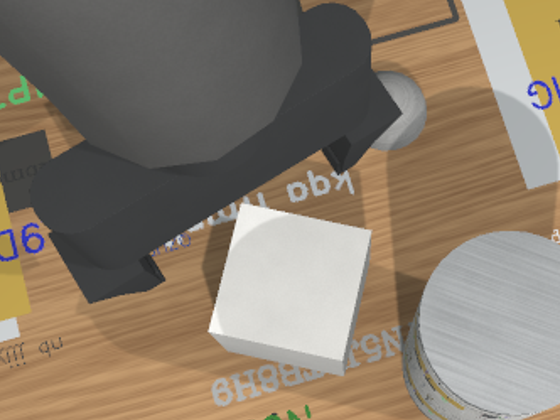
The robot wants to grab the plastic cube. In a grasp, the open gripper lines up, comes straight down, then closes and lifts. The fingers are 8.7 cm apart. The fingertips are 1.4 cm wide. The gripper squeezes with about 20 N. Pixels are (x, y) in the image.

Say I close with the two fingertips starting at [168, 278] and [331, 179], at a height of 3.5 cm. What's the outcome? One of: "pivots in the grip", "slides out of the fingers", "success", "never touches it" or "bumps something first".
slides out of the fingers
